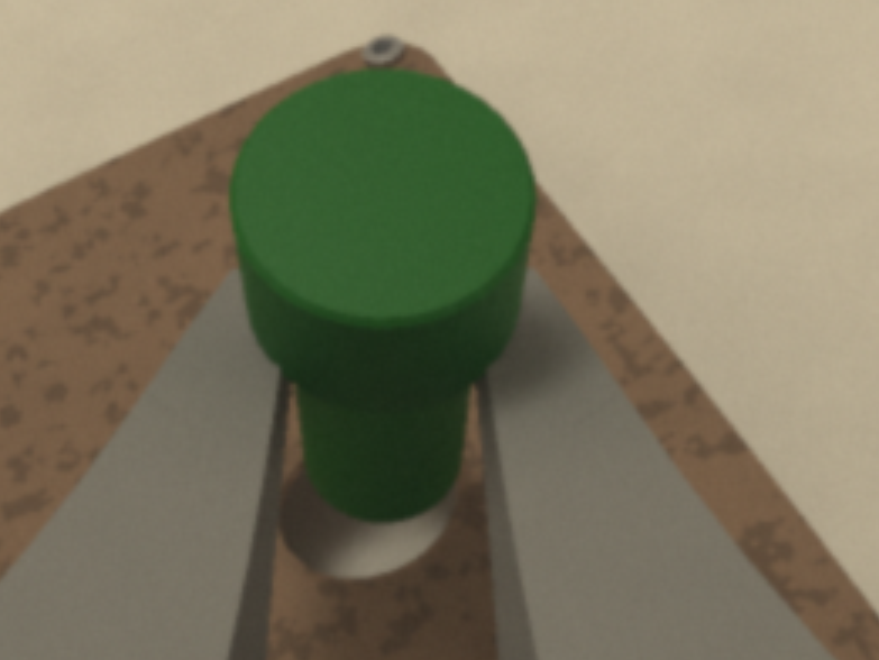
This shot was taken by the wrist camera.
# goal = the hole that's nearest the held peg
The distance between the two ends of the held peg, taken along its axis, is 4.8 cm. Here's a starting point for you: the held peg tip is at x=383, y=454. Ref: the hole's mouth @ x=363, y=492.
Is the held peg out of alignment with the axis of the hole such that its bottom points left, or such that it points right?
Left
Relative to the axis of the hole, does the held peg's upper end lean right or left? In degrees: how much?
Right, 8 deg
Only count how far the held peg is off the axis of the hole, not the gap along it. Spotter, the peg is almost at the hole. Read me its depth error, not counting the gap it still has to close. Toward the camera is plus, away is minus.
+3 mm
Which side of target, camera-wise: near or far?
Near.
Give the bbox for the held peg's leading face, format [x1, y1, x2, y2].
[319, 396, 447, 514]
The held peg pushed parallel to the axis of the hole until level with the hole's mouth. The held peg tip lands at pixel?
x=402, y=504
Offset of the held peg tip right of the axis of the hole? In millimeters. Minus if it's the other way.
+3
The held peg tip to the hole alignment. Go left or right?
Left
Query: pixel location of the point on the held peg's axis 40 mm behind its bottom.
x=383, y=244
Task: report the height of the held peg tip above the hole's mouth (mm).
9 mm
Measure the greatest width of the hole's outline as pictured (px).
186 px
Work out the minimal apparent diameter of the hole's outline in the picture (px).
144 px
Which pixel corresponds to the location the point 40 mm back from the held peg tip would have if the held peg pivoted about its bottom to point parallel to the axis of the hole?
x=264, y=148
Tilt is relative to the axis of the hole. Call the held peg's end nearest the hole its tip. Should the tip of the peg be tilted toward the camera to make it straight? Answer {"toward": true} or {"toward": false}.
{"toward": true}
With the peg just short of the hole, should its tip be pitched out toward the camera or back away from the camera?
Out toward the camera
